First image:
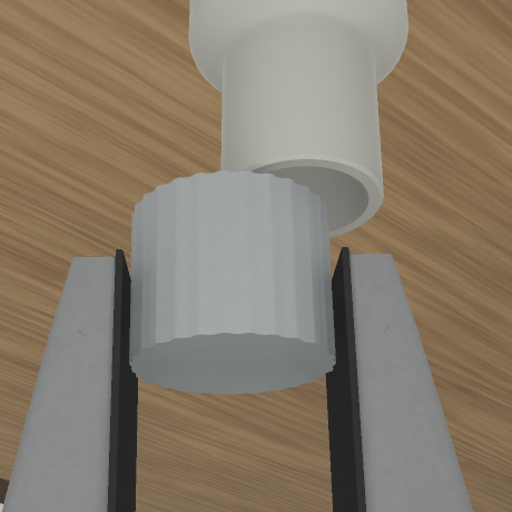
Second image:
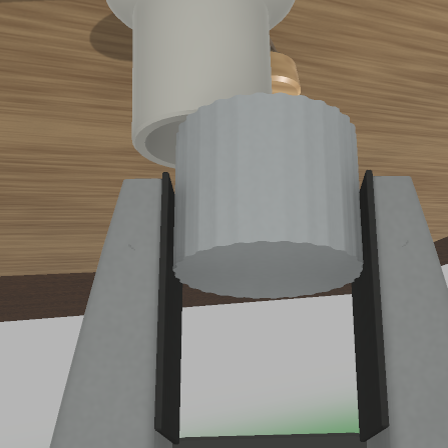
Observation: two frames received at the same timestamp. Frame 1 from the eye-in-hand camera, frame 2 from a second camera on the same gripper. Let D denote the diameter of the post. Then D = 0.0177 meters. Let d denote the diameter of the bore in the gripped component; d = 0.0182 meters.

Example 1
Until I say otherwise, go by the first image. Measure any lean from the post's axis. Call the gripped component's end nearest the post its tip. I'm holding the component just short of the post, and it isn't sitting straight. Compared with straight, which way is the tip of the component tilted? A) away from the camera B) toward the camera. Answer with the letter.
B

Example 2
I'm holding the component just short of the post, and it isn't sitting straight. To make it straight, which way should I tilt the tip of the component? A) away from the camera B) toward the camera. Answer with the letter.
A

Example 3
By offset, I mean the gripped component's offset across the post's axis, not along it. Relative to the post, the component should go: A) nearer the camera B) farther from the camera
A

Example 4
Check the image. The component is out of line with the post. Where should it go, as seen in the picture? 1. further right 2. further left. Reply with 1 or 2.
1
